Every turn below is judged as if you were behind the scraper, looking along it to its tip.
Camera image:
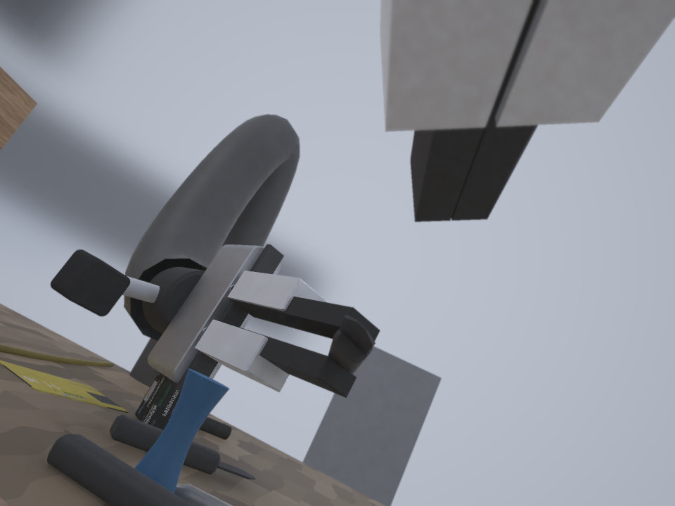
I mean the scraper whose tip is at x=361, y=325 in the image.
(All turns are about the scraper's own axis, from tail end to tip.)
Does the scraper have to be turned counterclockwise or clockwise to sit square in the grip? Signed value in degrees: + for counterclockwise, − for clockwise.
-17
